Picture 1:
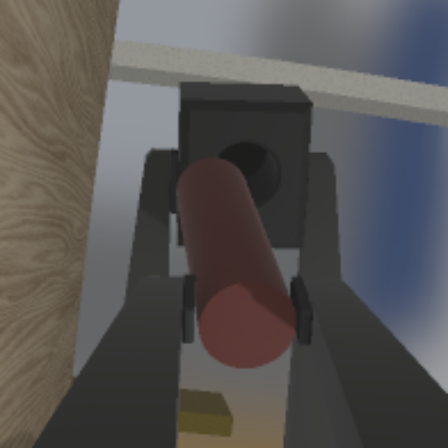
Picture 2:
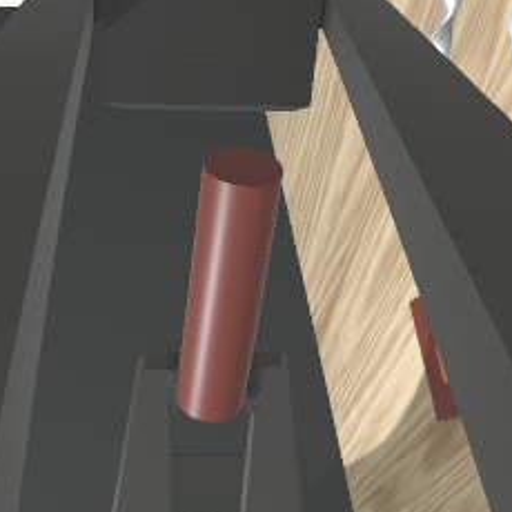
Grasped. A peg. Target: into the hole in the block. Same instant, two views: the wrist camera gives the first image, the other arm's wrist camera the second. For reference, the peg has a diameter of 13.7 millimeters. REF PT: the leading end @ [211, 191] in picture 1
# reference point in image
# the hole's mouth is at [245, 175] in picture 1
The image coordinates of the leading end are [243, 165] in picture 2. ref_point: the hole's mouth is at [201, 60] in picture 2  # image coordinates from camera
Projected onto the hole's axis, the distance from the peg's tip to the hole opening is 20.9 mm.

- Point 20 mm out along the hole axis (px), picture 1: [252, 201]
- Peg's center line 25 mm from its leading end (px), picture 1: [225, 241]
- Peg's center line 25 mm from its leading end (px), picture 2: [227, 282]
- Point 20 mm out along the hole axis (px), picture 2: [195, 167]
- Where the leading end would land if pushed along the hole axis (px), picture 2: [252, 55]
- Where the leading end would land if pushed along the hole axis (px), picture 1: [207, 164]
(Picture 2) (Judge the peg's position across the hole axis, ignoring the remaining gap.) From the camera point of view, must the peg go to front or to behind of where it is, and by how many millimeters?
To front, 2.9 mm
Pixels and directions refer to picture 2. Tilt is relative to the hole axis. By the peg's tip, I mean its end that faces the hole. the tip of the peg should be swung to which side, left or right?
left
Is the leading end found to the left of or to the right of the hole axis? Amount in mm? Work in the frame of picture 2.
Right, 8.0 mm
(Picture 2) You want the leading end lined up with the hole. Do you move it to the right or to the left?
Left
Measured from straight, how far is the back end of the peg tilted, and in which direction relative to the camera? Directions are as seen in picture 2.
4°, toward the camera
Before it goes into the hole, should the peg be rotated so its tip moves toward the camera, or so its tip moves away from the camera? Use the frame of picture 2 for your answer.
It should be rotated so its tip moves toward the camera.
